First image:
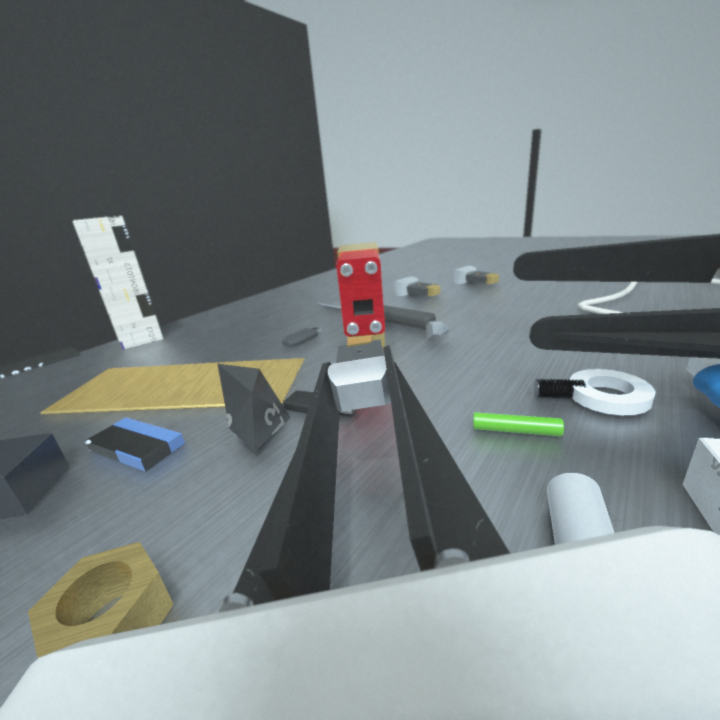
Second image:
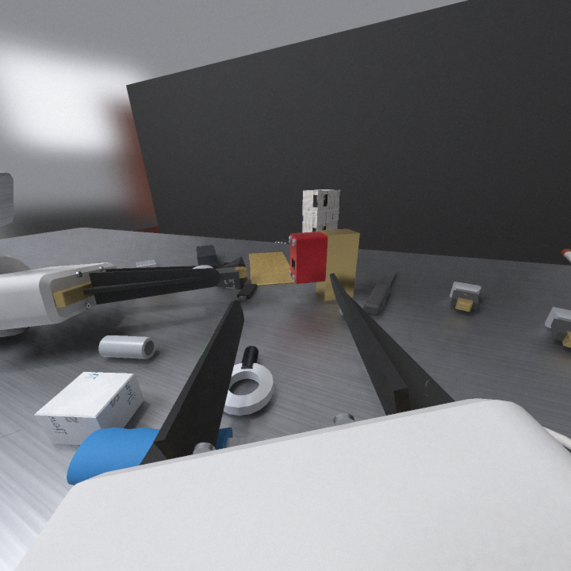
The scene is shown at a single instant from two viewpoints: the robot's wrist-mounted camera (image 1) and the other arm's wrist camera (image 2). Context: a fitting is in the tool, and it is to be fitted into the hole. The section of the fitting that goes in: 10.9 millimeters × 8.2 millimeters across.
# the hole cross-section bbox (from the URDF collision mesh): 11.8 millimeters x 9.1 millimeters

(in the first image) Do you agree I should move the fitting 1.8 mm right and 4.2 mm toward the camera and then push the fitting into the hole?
Not yet. Twist the fitting 4 degrees clockwise, as seen from its tail end. Then make that move, and slide it straight in.
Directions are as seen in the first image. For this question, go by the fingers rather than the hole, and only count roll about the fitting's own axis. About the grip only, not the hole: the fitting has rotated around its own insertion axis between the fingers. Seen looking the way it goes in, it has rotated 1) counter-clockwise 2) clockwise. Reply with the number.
2
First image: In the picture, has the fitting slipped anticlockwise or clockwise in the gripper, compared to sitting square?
clockwise
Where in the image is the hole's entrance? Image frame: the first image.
[363, 307]
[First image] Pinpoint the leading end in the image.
[360, 343]
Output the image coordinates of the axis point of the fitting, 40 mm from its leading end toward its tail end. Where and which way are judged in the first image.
[361, 382]
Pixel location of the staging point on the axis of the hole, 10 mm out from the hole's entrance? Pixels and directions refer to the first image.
[363, 312]
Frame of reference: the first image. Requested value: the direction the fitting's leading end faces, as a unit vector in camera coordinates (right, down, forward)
[-0.01, -0.42, 0.91]
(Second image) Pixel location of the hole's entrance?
[293, 264]
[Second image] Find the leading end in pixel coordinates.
[246, 271]
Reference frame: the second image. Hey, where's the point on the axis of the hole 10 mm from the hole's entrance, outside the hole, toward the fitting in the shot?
[283, 265]
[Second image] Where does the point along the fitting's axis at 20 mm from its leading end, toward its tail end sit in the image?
[225, 273]
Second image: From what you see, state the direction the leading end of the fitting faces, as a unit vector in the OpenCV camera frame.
[0.97, -0.11, 0.20]
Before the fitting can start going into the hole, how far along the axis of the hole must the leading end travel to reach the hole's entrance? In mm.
45.3 mm
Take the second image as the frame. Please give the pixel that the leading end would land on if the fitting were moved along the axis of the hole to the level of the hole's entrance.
[292, 267]
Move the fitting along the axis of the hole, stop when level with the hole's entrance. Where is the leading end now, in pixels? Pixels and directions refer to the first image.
[360, 314]
